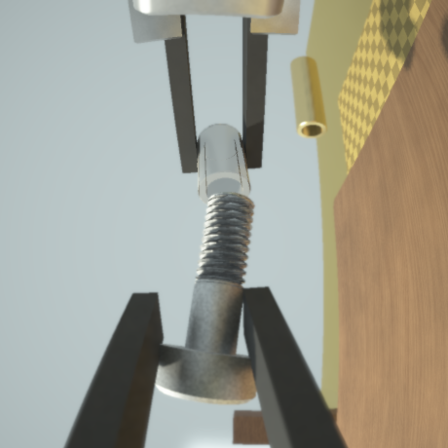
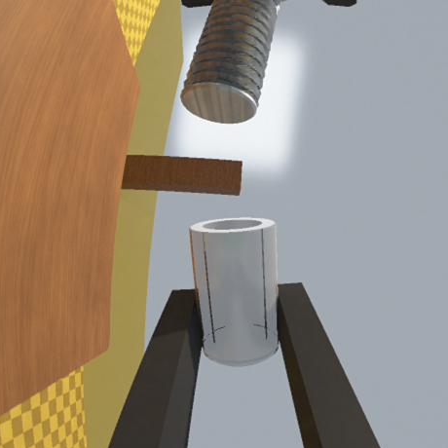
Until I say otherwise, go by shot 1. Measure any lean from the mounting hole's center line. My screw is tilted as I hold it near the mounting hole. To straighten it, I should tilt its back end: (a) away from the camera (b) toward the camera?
b

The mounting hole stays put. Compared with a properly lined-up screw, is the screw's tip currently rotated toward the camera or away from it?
The tip is rotated 17.4° toward the camera.

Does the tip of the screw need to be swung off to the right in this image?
No.

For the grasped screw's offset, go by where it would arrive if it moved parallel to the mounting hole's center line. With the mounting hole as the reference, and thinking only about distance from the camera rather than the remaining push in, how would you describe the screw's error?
Closer to the camera than the target

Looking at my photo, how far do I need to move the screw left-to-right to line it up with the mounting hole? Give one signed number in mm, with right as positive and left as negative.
-2 mm
